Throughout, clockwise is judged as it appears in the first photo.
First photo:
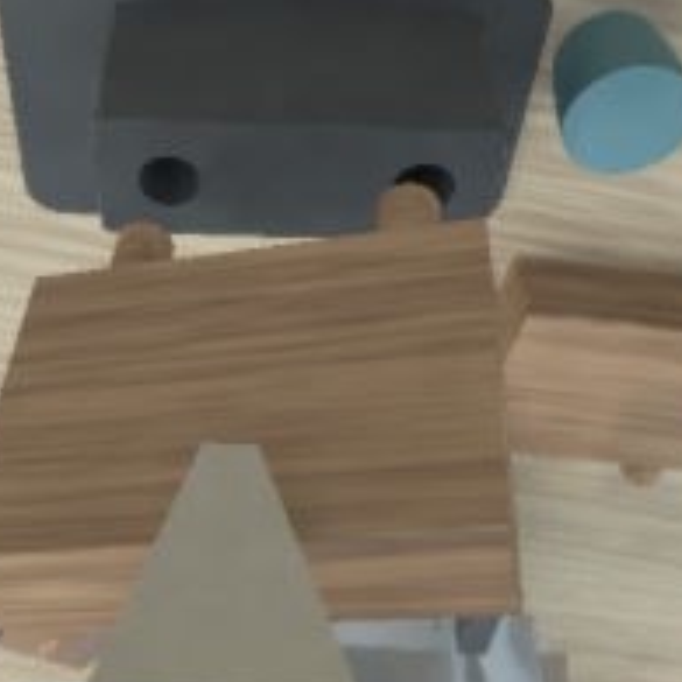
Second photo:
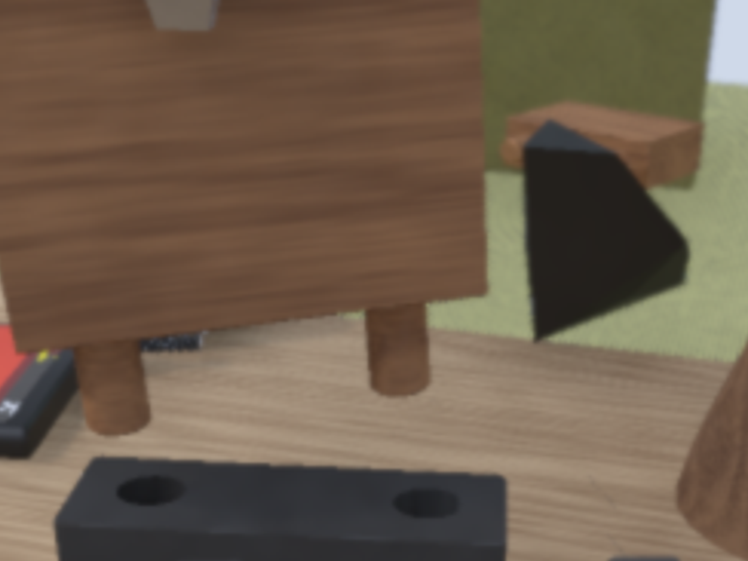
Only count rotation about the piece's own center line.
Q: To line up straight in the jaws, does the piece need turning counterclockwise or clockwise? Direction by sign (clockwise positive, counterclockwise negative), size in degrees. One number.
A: 17
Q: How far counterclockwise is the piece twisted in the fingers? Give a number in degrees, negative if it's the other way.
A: 17
